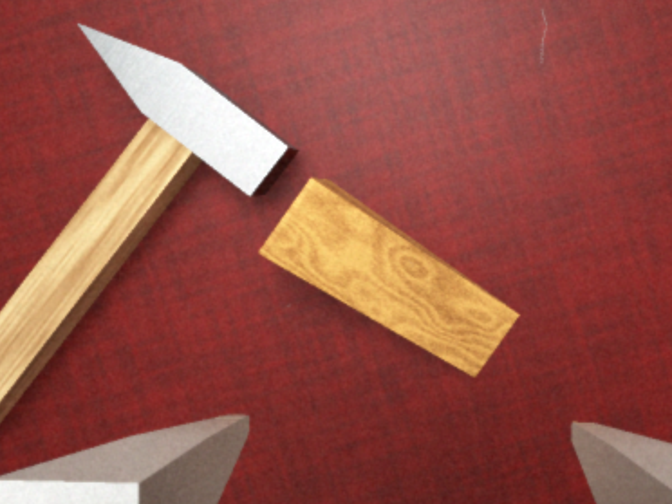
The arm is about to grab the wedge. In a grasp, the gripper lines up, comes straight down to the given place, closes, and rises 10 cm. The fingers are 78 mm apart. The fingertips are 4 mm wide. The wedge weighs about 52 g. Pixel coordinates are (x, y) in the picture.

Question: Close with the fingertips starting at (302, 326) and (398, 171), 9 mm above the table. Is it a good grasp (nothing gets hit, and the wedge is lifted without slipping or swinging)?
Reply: Yes.
